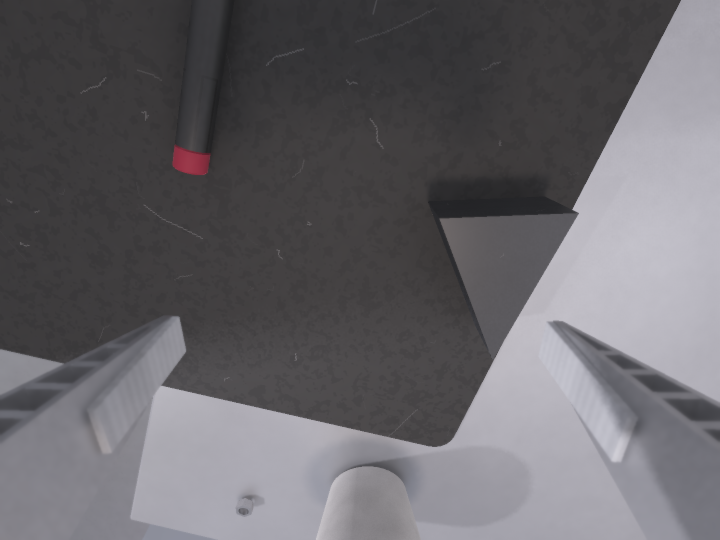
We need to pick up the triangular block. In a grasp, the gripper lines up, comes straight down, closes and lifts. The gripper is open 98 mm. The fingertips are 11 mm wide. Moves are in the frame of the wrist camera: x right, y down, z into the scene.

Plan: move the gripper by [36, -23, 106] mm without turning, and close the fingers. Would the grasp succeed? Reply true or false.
false

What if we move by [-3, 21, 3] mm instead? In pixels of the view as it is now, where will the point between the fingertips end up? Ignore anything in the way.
[351, 408]

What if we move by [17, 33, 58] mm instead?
[401, 389]

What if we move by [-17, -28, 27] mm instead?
[312, 242]

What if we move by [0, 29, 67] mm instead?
[361, 373]

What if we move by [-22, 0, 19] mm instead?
[292, 326]

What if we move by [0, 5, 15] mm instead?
[361, 345]

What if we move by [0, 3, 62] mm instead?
[361, 318]

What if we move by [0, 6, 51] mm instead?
[361, 328]
